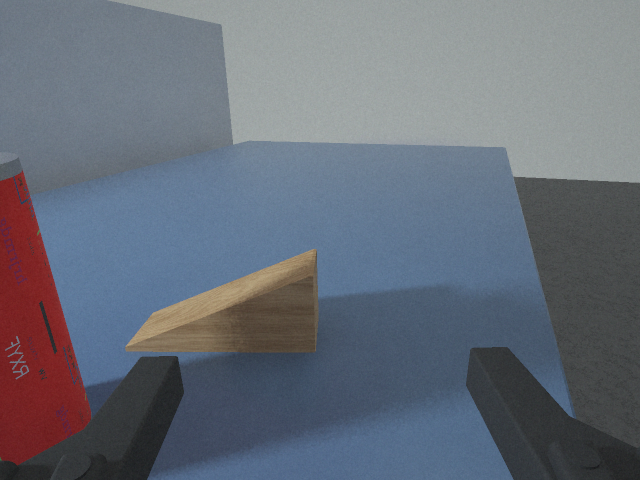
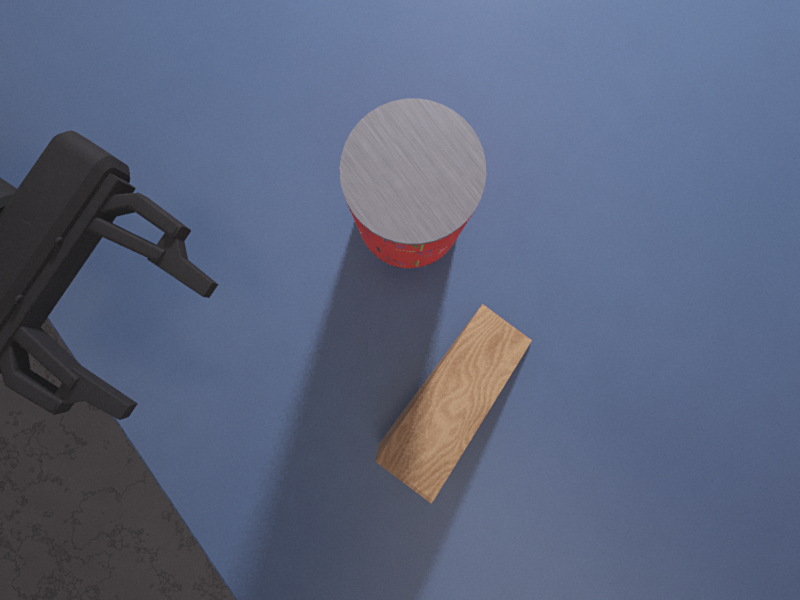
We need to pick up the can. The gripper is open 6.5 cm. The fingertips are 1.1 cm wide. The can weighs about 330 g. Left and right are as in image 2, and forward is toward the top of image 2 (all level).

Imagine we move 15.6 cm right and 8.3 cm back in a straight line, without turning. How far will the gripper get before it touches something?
All the way
